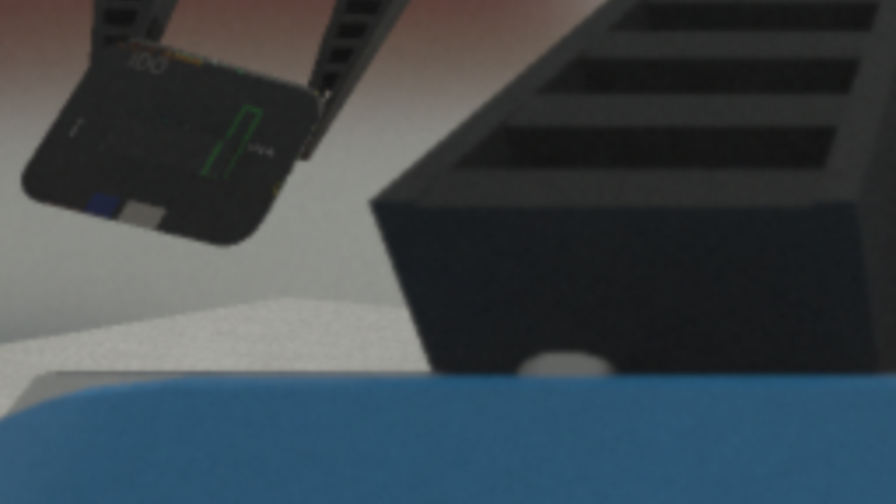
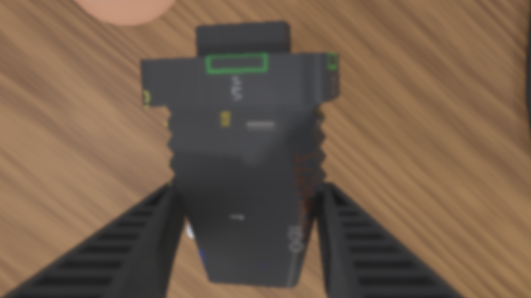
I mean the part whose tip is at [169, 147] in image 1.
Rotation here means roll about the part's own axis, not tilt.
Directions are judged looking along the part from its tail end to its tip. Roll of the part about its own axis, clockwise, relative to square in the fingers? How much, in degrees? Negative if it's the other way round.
-14
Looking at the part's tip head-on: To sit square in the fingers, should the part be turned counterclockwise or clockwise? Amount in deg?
counterclockwise, 14 degrees
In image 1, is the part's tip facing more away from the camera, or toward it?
toward
